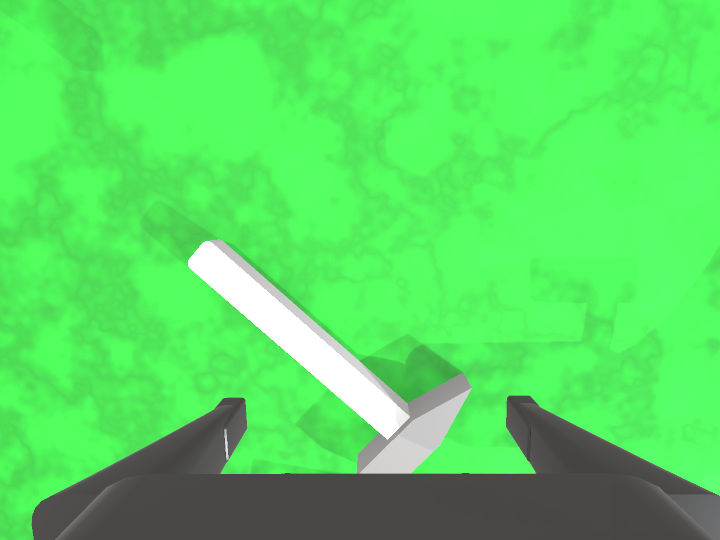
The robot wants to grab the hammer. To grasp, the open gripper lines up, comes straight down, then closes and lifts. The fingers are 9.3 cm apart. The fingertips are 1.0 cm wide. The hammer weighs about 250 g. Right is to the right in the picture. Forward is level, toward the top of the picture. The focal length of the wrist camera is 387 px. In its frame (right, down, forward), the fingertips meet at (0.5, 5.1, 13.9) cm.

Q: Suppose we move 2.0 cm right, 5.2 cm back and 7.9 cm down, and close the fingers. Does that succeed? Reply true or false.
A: true
